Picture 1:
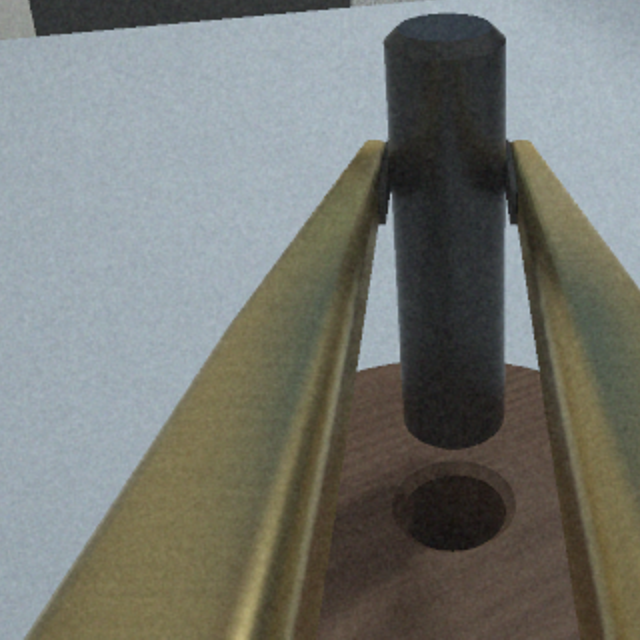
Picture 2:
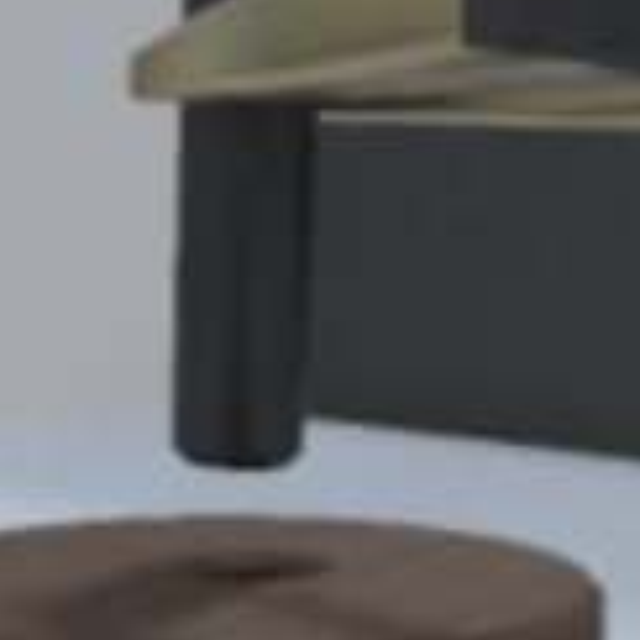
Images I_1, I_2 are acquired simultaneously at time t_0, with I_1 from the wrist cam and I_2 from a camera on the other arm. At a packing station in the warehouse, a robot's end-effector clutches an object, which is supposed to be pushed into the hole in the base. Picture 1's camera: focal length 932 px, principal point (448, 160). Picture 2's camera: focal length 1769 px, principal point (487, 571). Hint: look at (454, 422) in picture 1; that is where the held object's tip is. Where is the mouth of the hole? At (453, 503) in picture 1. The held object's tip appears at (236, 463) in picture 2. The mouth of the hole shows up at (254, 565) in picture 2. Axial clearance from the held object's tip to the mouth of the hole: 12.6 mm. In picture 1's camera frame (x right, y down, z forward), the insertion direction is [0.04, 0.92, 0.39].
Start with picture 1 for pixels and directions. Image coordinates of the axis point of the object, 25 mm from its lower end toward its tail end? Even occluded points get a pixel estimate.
(451, 302)
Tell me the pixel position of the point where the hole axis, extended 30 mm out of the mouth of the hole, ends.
(447, 359)
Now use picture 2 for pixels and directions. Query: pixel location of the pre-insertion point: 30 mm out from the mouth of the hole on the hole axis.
(255, 332)
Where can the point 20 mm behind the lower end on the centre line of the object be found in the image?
(242, 310)
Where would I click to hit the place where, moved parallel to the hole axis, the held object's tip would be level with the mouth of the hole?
(236, 557)
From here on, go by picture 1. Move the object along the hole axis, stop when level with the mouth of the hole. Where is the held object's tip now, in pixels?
(456, 479)
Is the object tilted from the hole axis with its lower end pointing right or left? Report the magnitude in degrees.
1° left
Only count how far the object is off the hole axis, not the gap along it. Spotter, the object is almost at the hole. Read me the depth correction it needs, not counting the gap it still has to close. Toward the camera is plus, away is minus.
+5.9 mm
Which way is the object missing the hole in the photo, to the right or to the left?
It's missing it to the right.
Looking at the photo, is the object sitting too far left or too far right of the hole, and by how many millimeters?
Too far right, 0.7 mm
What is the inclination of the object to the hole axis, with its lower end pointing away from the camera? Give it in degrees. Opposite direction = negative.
2
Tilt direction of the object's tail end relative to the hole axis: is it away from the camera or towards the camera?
towards
